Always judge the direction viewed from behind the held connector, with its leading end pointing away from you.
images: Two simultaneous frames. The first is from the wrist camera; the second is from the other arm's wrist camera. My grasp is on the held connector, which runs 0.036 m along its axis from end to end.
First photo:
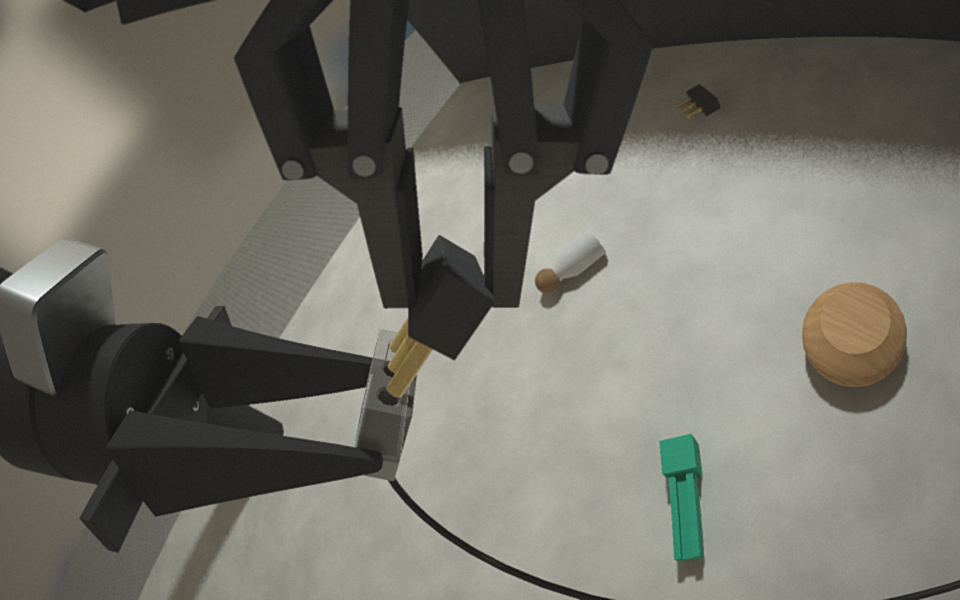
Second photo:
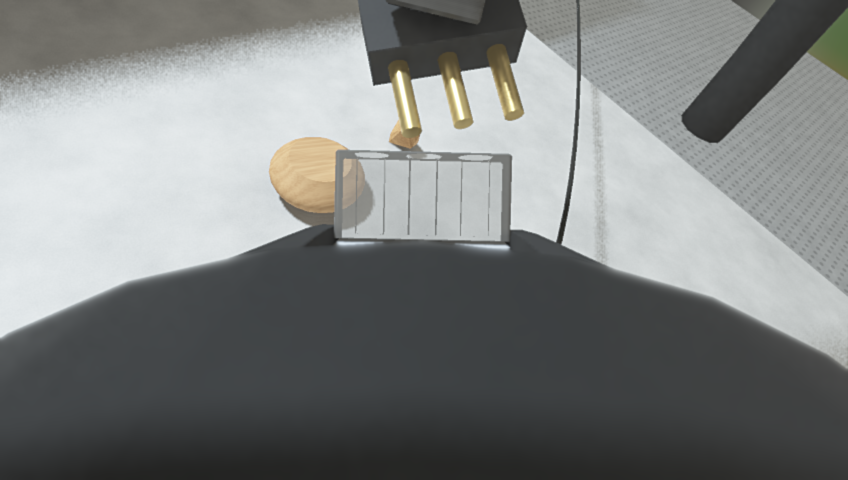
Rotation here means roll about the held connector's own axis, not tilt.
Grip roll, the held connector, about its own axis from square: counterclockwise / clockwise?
Counterclockwise
